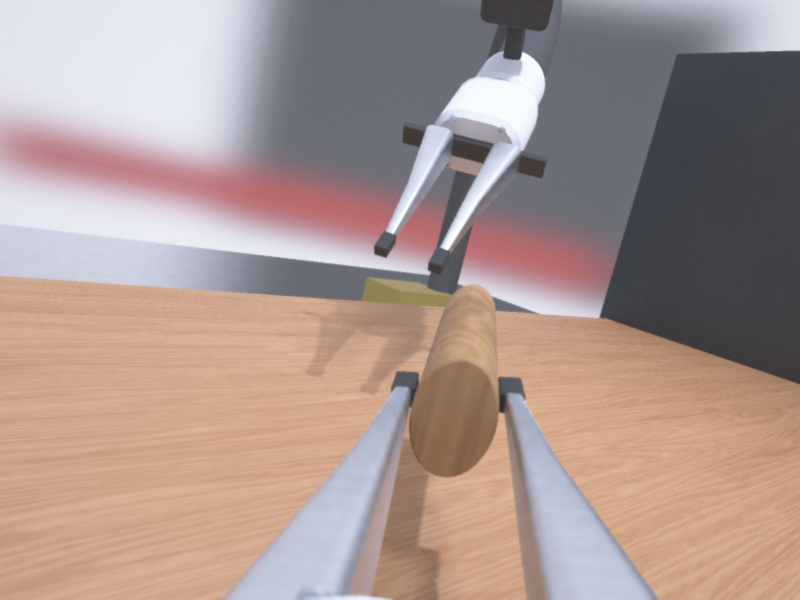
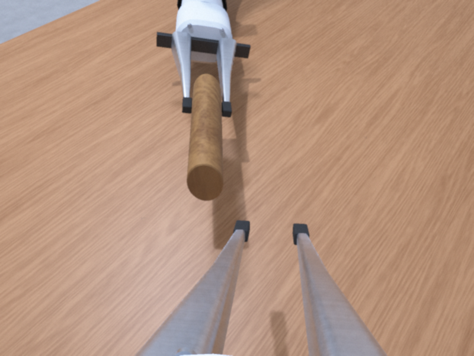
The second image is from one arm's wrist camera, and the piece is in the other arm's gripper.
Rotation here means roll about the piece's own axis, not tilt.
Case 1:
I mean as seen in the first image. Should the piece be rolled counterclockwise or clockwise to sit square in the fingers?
Counterclockwise
